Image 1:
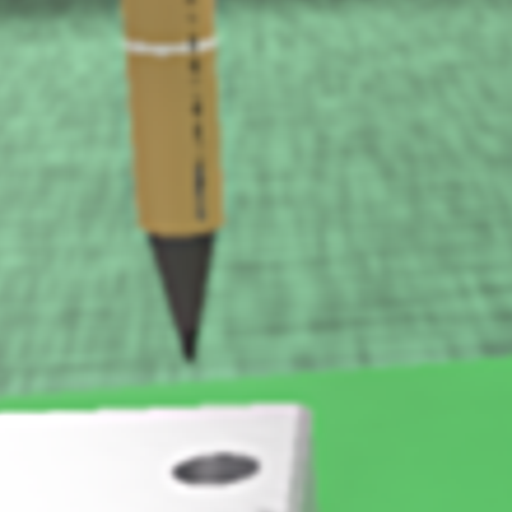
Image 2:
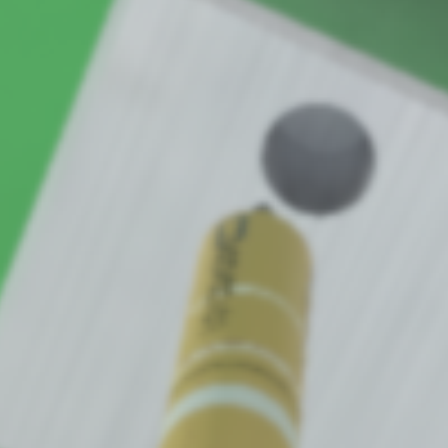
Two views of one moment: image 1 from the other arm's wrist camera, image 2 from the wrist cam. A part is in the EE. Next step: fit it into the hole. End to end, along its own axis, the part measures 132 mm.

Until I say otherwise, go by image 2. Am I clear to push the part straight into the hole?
No. Tilt the part's back end 2 degrees farther from the camera, pivoting on its leading end. Move the part 5.0 mm right and 1.3 mm closer to the camera. Then slide it straight in.
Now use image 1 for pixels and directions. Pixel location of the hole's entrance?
(215, 469)
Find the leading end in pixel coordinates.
(189, 361)
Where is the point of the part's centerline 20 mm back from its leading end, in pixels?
(180, 212)
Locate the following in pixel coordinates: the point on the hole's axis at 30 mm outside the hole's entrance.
(193, 249)
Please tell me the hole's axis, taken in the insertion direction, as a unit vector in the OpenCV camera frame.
[0.05, 0.87, 0.50]
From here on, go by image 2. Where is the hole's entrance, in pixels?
(318, 160)
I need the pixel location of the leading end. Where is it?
(263, 207)
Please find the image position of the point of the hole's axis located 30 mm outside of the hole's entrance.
(305, 260)
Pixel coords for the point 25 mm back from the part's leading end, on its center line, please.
(252, 288)
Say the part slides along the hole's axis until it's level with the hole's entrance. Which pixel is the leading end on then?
(271, 163)
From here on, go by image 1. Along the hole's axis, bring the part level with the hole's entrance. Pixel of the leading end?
(199, 458)
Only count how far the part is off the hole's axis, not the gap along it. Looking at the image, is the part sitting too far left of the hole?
Yes
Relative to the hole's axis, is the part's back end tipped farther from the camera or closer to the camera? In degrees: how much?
0 degrees
